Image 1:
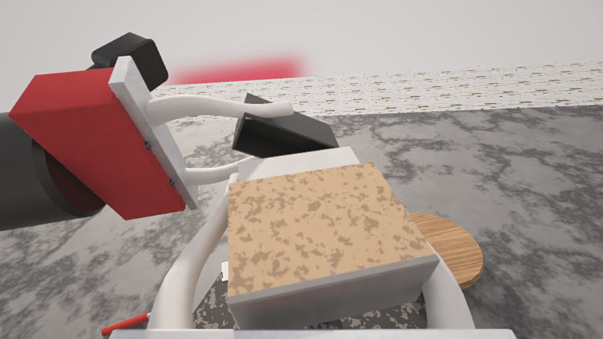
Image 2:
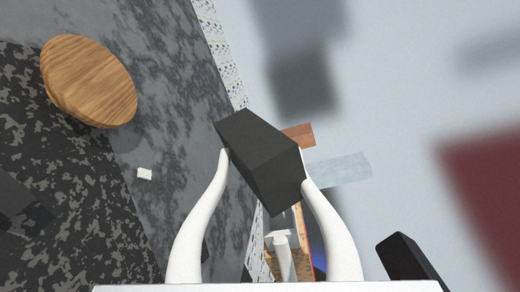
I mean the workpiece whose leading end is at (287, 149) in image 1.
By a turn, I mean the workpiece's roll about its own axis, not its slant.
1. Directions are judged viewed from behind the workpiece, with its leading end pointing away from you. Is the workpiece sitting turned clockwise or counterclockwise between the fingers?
counterclockwise
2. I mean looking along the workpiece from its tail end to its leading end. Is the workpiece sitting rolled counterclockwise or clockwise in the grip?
counterclockwise
